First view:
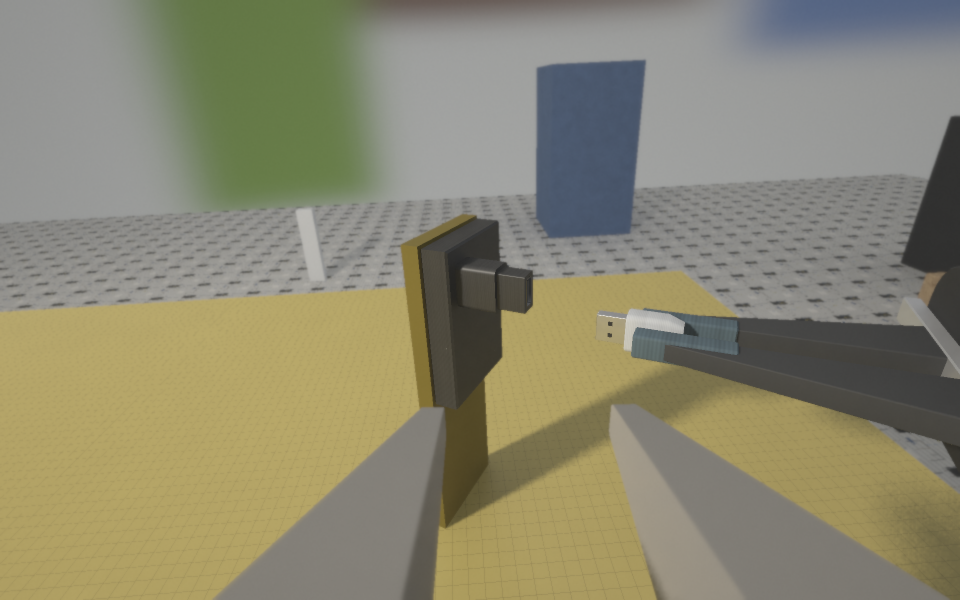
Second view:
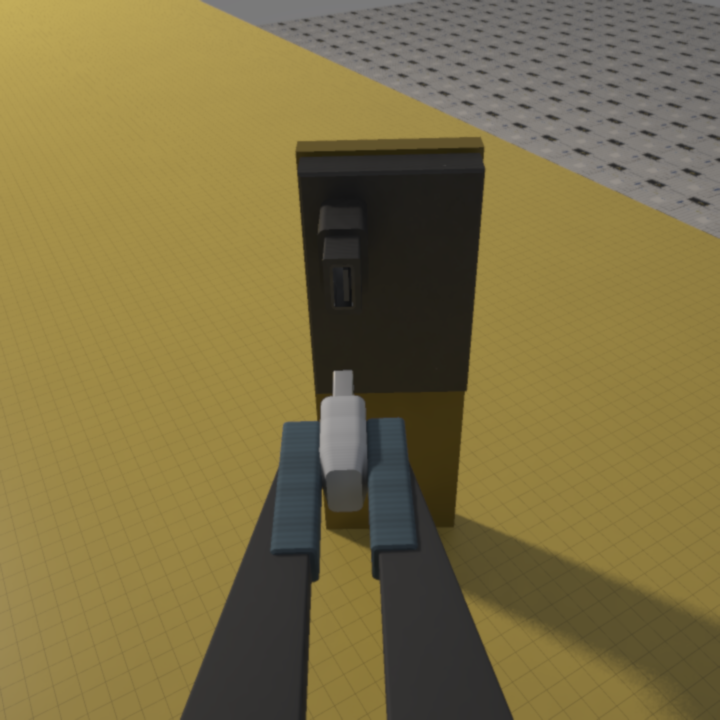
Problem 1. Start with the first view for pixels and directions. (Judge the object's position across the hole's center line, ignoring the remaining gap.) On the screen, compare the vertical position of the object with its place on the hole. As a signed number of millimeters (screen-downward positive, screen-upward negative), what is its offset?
+9 mm
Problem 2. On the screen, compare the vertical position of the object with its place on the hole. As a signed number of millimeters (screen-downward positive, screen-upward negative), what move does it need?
-9 mm
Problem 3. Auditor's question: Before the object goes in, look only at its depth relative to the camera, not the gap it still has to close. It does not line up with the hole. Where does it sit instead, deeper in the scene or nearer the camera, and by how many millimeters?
Deeper in the scene, 5 mm
